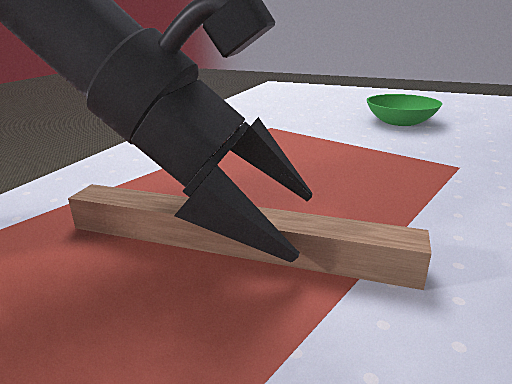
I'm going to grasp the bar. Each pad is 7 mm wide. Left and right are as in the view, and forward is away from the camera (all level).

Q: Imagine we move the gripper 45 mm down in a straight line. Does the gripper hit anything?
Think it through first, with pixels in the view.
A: Path of the gripper's tip: (303, 223) to (301, 271)
Height above the table: 17 mm to -28 mm
After 15 mm, a finger hits the table at (306, 216).
Answer: Yes.
